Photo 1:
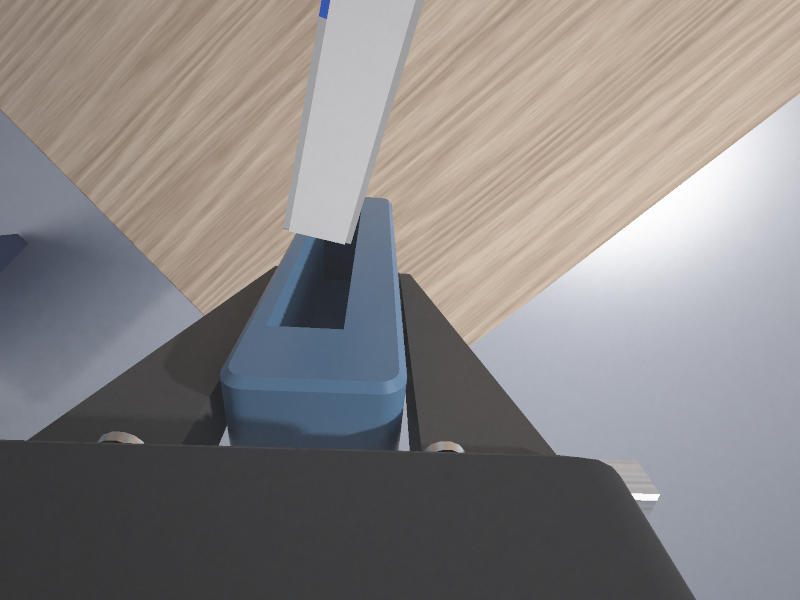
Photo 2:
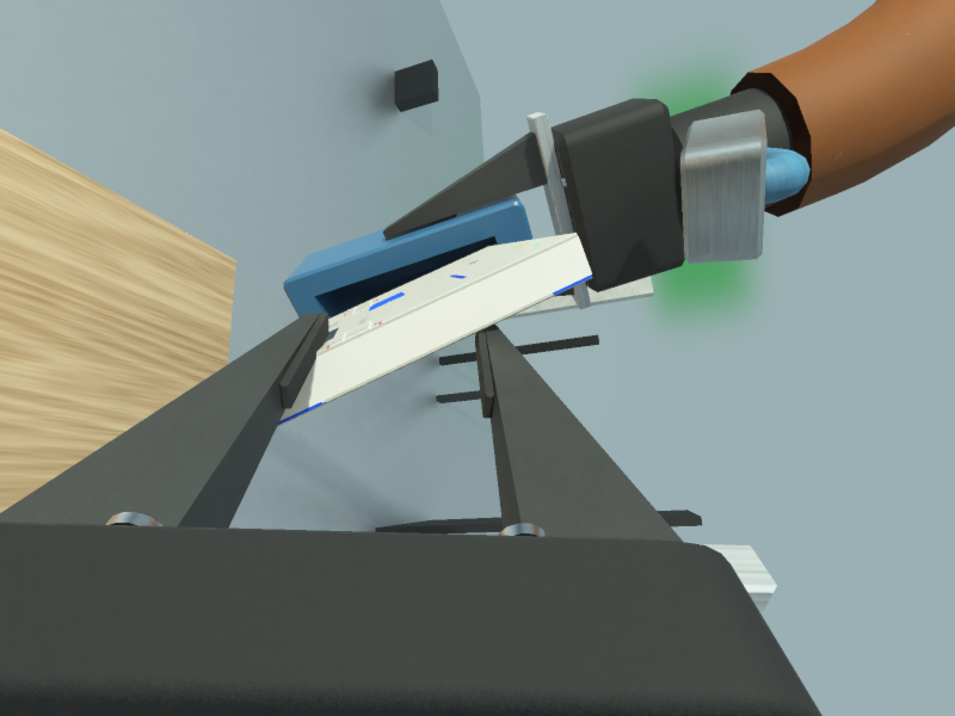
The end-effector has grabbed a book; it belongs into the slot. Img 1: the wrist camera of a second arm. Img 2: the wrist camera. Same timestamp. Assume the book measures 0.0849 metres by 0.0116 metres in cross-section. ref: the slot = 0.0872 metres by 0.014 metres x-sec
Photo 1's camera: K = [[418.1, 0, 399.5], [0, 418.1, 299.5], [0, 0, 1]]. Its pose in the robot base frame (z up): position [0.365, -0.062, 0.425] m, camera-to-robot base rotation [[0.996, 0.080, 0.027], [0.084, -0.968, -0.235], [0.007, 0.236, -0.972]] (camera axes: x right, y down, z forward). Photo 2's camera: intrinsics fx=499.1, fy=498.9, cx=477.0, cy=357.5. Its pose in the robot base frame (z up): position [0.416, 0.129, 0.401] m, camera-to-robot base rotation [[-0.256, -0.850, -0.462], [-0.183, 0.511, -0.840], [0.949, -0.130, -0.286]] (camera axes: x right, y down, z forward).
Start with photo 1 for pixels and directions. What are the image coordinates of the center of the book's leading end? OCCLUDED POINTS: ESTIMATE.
(333, 140)

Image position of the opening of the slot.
(330, 244)

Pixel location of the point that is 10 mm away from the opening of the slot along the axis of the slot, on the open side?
(330, 208)

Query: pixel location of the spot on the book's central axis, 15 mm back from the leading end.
(347, 77)

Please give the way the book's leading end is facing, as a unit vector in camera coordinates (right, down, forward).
[-0.31, 0.71, 0.63]

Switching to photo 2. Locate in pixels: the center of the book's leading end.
(401, 301)

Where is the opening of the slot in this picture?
(408, 280)

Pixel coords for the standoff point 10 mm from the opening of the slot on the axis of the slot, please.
(406, 288)

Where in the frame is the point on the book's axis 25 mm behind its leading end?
(405, 306)

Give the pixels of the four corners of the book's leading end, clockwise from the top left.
(298, 332), (488, 246), (499, 272), (312, 358)

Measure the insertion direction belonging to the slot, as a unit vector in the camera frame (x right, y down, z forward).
[-0.05, -0.46, 0.88]

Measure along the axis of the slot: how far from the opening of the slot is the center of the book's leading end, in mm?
26.7 mm

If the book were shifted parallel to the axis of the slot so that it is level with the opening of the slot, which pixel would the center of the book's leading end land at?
(406, 280)

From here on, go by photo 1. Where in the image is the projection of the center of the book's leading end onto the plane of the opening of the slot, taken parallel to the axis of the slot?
(332, 243)

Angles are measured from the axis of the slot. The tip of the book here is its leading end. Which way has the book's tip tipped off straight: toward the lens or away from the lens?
Away from the lens, by 15°.

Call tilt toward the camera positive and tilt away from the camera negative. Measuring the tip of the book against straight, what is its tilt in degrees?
-15°

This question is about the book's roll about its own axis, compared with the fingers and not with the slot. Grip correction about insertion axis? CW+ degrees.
+28°

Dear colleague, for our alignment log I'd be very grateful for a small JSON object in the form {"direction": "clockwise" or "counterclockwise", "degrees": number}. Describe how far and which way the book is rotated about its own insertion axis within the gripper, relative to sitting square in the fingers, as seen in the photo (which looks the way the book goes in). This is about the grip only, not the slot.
{"direction": "counterclockwise", "degrees": 28}

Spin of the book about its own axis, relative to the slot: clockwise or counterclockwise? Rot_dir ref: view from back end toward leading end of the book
Counterclockwise

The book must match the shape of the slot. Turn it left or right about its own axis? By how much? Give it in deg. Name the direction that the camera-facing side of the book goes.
4 deg left

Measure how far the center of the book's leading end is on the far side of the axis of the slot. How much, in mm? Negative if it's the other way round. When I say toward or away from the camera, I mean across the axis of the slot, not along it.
0.7

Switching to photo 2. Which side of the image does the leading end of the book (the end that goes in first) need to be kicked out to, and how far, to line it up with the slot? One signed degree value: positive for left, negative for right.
-4°

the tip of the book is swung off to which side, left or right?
left
